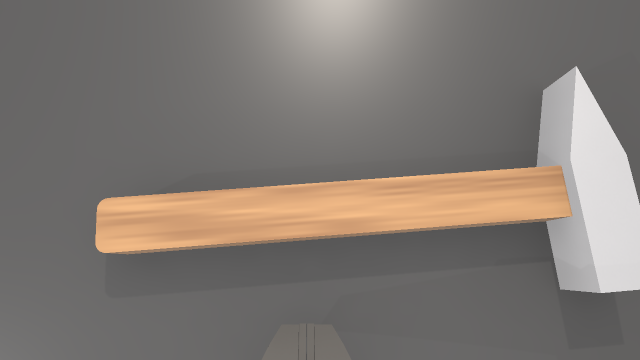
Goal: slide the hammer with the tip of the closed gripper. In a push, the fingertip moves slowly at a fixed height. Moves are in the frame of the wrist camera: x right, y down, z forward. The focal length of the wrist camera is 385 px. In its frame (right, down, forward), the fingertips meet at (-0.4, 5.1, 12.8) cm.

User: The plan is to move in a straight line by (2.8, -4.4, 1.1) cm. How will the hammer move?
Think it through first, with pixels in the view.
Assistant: The push goes from (306, 334) to (384, 199).
In the view, it goes mostly up.
The center of mass is at (556, 199).
The push's line passes left of the center of mass.
Pushing up, left of the center of mass, turns it clockwise.
Answer: It slides, and turns clockwise by about 10° (seen from above).
